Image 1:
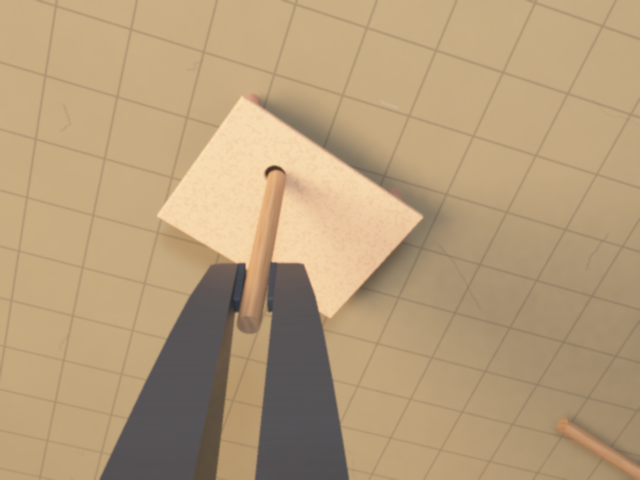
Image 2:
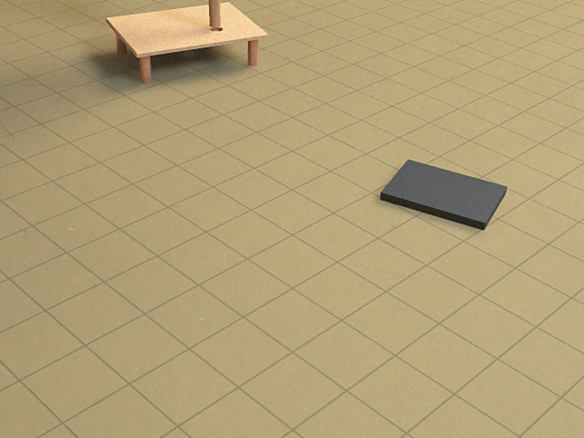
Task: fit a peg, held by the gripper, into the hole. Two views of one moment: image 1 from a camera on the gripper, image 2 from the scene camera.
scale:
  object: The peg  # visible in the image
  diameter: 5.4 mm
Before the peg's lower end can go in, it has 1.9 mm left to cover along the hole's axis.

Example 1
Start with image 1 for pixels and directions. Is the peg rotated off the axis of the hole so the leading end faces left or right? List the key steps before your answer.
Leading end at [277, 178]
50 mm back along its center line: [256, 286]
If it were straight, that would be at [268, 273]
The difference has a component of 10.9 px left
At about 4.22 px/mm, that's 10.9 / 4.22 = 2.6 mm
Its back end leans asin(2.6 / 50) = 3° that way, so its leading end points right
So: Right
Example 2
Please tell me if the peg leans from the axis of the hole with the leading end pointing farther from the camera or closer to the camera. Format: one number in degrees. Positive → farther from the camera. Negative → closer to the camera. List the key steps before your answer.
If it were straight, the peg would be seen about 27° from end-on
It's seen about 31° from end-on
Its back end leans 31 - 27 = 4° farther from the camera, so its leading end points closer to the camera
So: -4
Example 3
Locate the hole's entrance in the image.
[274, 175]
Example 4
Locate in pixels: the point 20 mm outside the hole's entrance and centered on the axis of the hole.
[271, 208]
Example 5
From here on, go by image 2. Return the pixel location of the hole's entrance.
[216, 29]
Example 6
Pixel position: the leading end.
[215, 25]
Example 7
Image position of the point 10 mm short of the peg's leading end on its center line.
[214, 4]
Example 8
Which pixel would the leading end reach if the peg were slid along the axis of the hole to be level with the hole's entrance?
[215, 29]
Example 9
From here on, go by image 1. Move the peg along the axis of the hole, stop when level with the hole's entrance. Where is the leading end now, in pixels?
[277, 175]
